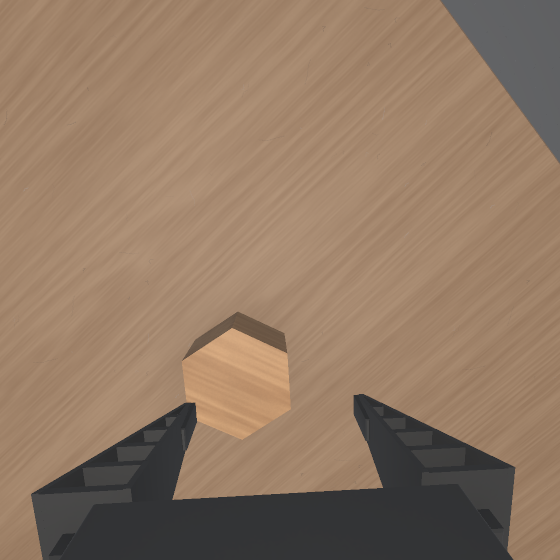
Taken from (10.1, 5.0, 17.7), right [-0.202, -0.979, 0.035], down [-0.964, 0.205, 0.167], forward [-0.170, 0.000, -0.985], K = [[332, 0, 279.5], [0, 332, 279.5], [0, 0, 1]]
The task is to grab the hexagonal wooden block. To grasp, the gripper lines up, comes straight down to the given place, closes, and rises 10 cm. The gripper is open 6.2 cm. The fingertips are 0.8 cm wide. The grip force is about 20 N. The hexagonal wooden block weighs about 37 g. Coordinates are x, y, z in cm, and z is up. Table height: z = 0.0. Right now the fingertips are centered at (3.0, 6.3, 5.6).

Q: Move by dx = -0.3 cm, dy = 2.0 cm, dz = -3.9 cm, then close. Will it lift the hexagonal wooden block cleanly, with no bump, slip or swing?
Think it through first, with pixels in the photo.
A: Open fingertips: (176, 382) and (297, 376)
Their height above the table: 1.7 cm
Way in: clear.
The fingers overlap it by 1.3 cm from their tips.
Width at the pads: 4.8 cm
Once gripped, the pads press on it head-on.
Weight: about 37 g
Center of mass: (239, 372), 0.3 cm horizontally from the middle of where it's gripped
The pads can hold that.
Answer: Yes
